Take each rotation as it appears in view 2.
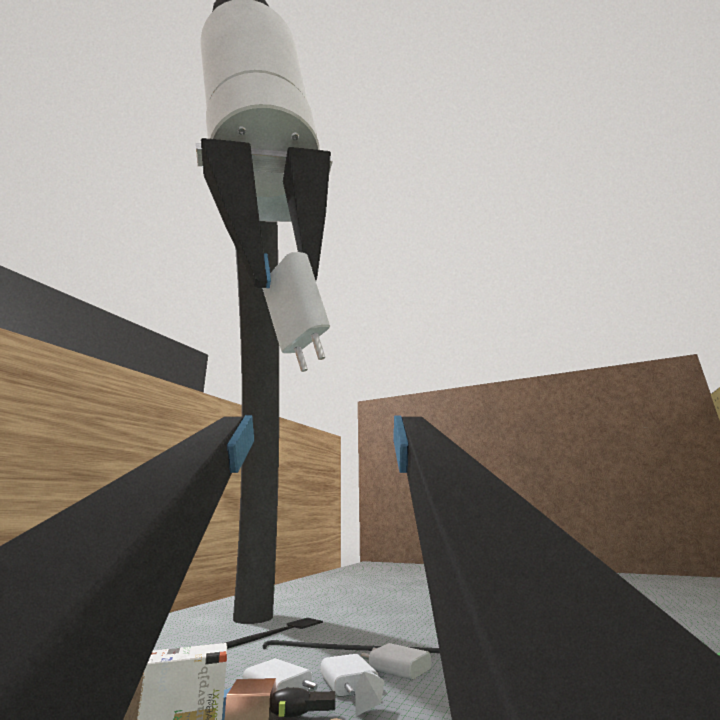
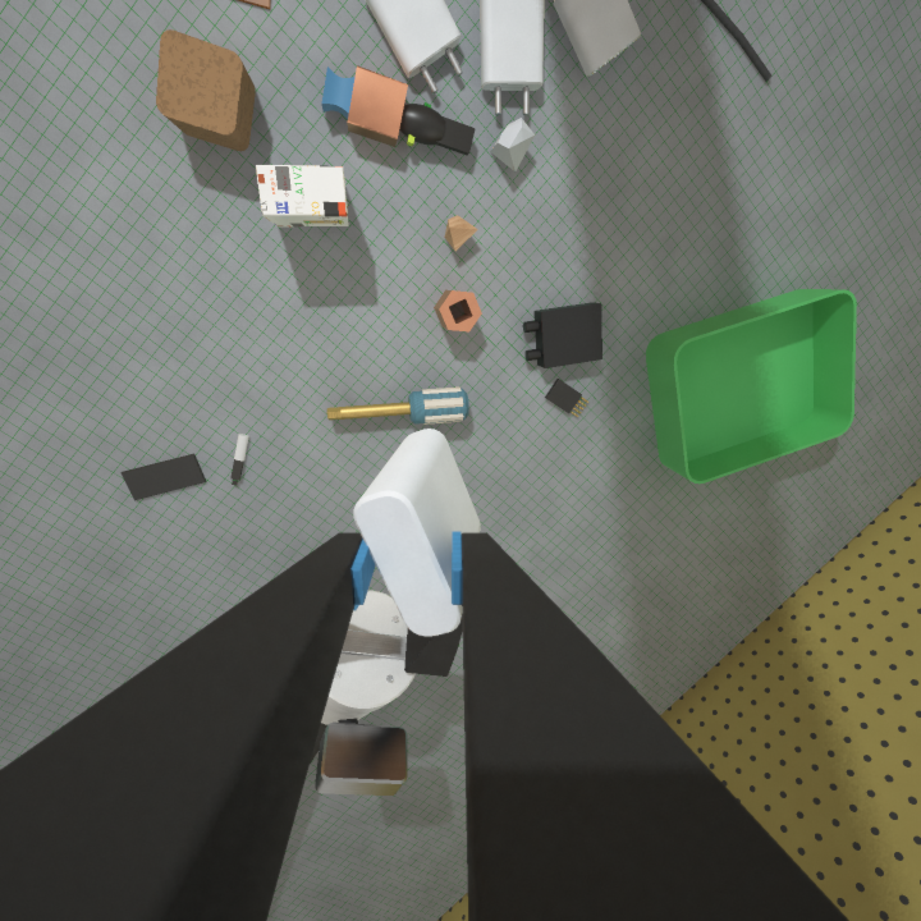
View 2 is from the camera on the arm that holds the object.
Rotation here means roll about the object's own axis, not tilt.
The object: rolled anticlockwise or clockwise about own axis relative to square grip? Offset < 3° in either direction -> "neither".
anticlockwise
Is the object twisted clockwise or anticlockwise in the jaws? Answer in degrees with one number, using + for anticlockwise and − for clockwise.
21.4
